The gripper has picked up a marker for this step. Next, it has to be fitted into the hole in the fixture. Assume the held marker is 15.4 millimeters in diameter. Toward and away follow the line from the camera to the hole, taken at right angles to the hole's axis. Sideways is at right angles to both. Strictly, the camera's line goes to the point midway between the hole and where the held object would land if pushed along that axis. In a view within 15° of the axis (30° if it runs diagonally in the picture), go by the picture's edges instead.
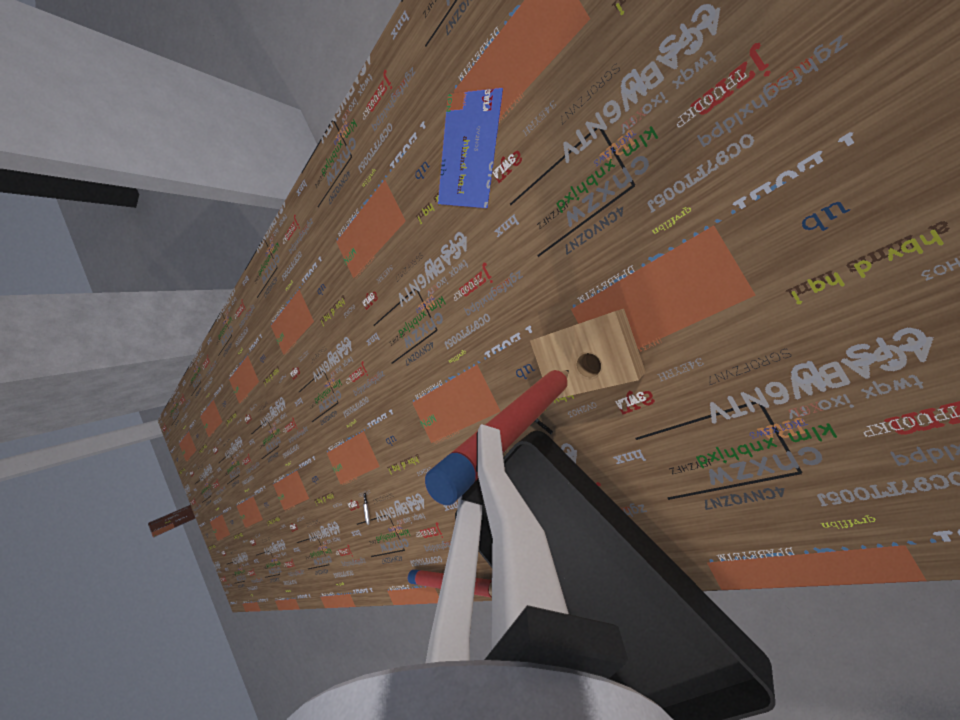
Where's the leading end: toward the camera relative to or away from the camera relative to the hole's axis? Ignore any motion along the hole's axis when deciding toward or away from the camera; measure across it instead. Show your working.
Leading end at (567, 370), hole at (588, 365)
Gap along the axis ≈ 7.0 mm
Pushed straight in, it lands at (571, 368)
Its miss has a component of 15.8 px away from the camera
Scale that way ≈ 1.32 px/mm
Offset = 15.8 / 1.32 = 12.0 mm
=> Away
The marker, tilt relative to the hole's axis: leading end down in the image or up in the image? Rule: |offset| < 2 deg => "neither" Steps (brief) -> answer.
Leading end at (567, 370)
50 mm back along its center line: (540, 395)
If it were straight, that would be at (537, 388)
The difference has a component of 7.9 px down in the image
At about 1.68 px/mm, that's 7.9 / 1.68 = 4.7 mm
Its rear end leans asin(4.7 / 50) = 5° that way, so its leading end points up in the image
=> Up
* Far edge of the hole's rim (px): (578, 371)
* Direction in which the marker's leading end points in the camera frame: [0.52, -0.28, 0.81]
